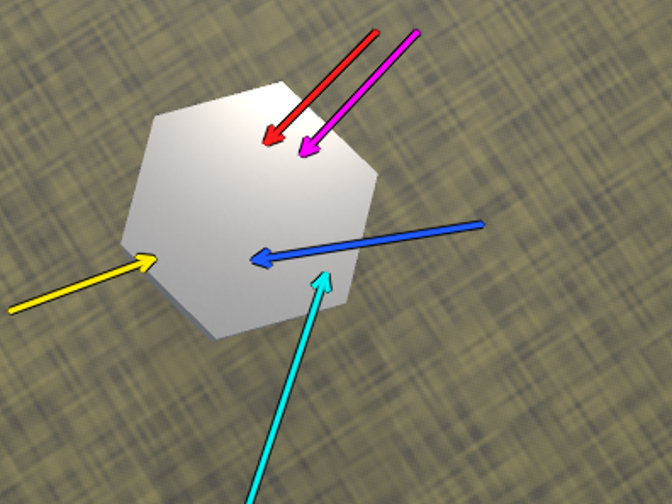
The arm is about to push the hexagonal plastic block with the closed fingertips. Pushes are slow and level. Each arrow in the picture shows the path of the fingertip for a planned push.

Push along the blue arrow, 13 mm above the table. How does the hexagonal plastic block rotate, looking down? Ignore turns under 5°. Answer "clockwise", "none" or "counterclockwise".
clockwise
